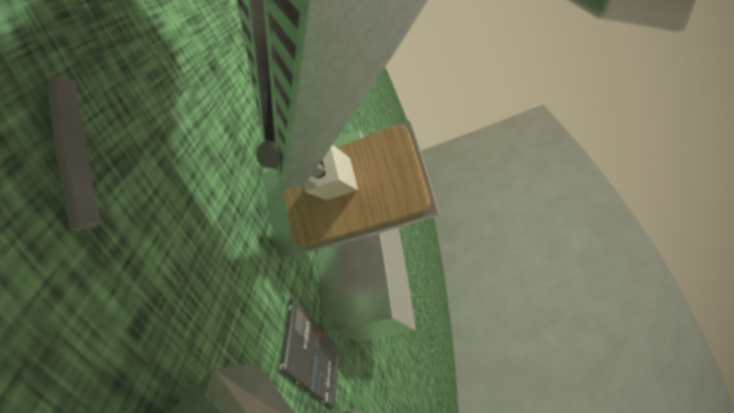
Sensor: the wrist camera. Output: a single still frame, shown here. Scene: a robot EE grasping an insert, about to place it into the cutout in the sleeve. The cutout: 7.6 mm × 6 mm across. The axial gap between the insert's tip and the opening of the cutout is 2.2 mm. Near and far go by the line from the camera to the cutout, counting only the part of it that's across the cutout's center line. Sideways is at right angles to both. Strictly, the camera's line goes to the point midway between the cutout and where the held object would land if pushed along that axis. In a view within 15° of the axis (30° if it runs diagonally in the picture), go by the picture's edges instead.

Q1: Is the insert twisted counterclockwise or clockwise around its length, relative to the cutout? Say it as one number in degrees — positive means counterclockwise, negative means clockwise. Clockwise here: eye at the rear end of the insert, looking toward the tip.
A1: 20

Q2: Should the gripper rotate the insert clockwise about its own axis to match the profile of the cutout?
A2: Yes

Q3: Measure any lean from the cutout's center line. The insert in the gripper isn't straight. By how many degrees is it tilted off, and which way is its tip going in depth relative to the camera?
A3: 5°, tip away from the camera

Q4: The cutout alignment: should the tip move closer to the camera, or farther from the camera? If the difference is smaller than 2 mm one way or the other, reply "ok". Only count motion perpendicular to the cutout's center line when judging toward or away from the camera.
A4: ok

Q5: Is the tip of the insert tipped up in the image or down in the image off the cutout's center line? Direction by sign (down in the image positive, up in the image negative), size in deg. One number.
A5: -5

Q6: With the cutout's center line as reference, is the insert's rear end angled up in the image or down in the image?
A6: Down

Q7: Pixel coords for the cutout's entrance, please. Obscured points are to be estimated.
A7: x=318, y=167

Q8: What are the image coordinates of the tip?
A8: x=315, y=166

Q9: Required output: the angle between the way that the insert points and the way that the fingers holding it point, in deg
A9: 49 degrees

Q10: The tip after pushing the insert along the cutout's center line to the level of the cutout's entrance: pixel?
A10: x=317, y=167
